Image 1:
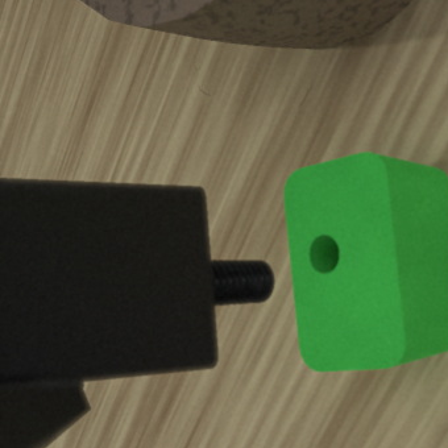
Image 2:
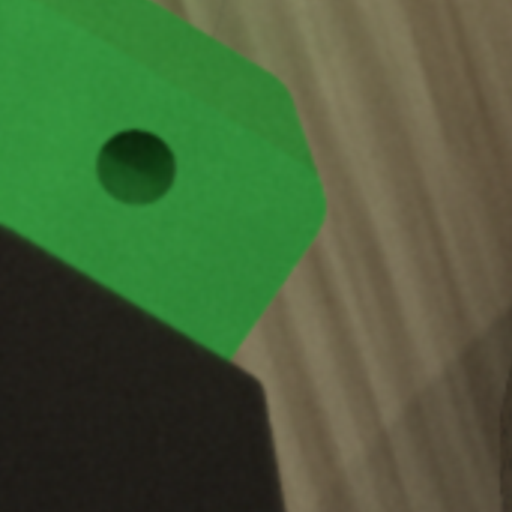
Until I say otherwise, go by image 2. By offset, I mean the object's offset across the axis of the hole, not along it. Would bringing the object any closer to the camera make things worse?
No
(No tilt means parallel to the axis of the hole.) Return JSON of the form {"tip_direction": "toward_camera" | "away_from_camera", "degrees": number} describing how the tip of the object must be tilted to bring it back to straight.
{"tip_direction": "toward_camera", "degrees": 3}
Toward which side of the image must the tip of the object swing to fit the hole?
Right
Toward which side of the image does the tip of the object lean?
Left
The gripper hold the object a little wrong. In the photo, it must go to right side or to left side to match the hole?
Right side
